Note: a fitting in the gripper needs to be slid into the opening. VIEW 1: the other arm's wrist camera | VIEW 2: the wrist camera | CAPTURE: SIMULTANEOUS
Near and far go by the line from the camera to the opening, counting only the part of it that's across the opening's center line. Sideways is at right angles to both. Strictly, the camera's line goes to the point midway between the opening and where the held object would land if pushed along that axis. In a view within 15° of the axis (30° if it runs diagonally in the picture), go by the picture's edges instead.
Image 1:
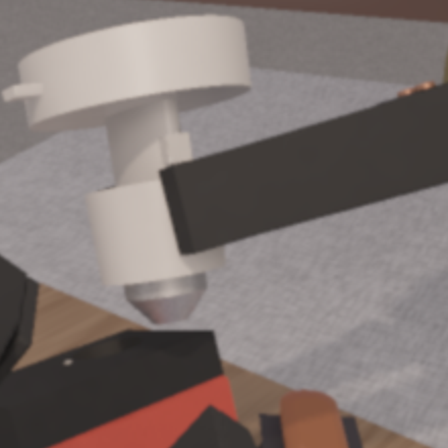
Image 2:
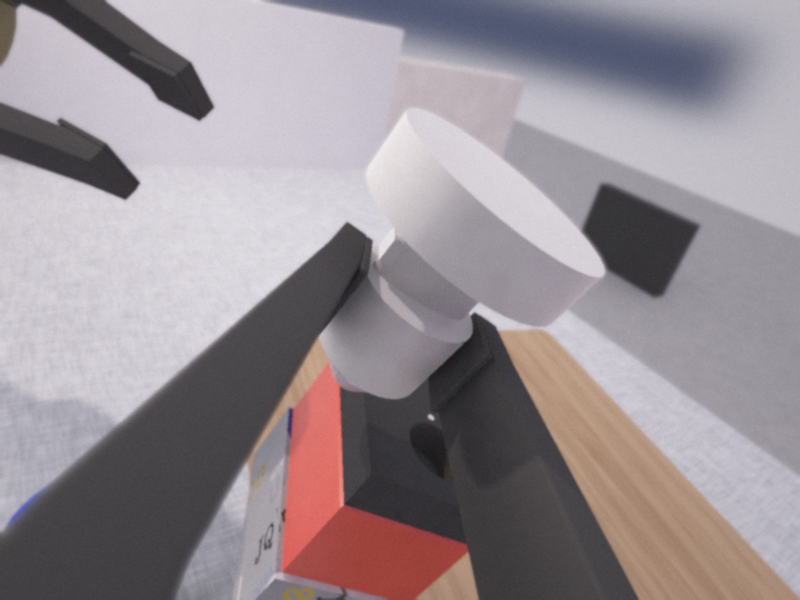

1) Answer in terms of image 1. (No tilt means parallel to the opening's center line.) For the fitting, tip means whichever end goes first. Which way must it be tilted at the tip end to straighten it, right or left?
right
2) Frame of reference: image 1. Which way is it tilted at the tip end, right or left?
left
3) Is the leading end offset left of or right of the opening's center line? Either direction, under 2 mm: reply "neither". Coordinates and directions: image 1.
right
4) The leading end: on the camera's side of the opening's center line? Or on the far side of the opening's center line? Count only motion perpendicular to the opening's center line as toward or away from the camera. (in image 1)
camera's side
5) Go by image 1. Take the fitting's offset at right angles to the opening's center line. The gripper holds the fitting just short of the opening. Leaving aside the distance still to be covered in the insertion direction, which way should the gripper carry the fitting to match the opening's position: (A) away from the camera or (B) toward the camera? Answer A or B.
A
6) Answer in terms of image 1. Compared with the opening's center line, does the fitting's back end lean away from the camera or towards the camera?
away
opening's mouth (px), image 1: (108, 348)
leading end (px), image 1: (170, 320)
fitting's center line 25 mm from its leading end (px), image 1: (154, 214)
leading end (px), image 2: (346, 377)
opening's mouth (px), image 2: (438, 451)
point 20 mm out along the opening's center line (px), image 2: (482, 405)
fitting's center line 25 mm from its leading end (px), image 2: (402, 312)
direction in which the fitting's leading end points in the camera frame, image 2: [-0.57, 0.68, 0.45]
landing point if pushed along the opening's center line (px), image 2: (329, 399)
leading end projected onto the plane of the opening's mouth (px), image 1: (178, 354)
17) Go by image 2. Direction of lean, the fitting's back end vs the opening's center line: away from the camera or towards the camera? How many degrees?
5° towards
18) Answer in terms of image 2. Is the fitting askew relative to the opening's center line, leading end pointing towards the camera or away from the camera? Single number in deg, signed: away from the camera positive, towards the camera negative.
5
